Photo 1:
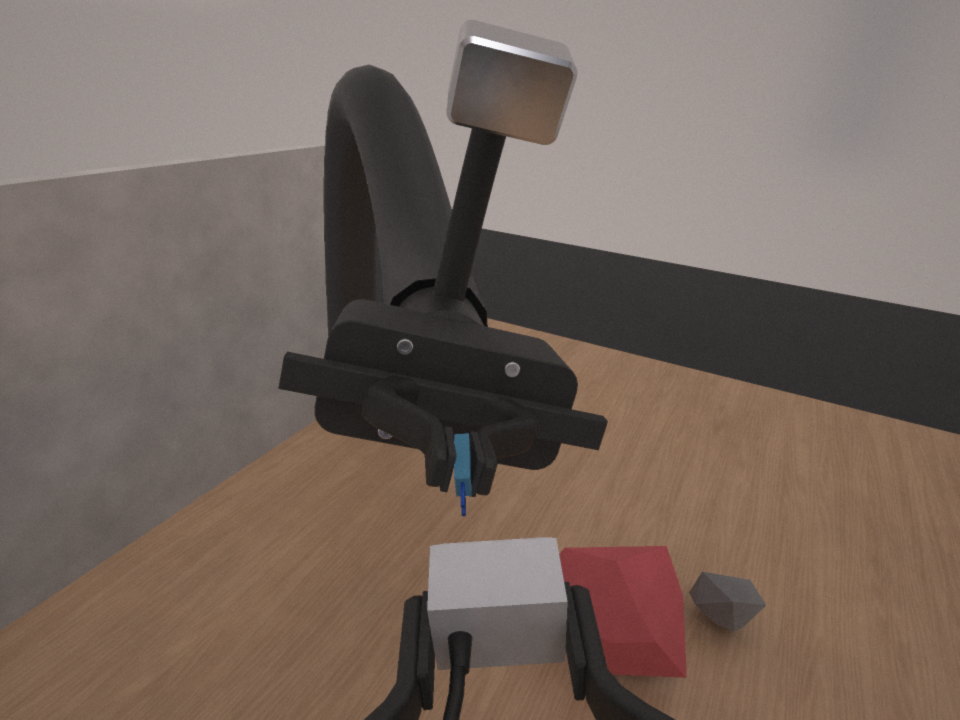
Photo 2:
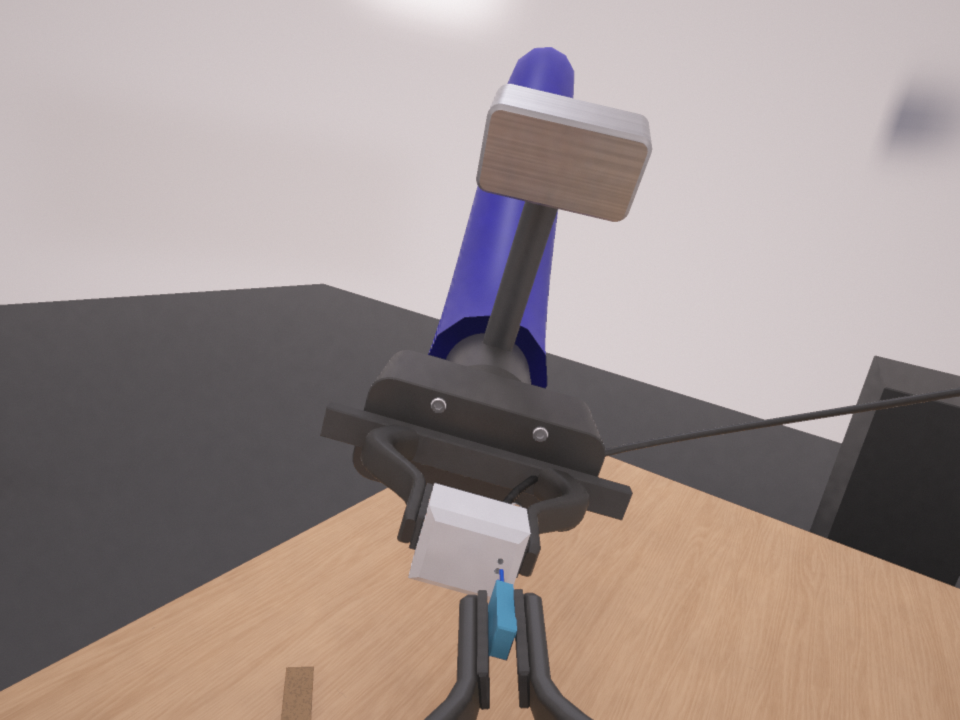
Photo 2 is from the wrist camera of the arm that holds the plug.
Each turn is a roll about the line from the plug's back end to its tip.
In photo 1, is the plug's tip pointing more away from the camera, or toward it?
toward
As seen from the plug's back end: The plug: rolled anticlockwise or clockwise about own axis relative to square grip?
clockwise
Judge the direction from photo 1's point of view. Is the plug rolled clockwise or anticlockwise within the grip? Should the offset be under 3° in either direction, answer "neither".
anticlockwise
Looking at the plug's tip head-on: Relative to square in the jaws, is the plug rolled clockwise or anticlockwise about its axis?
anticlockwise
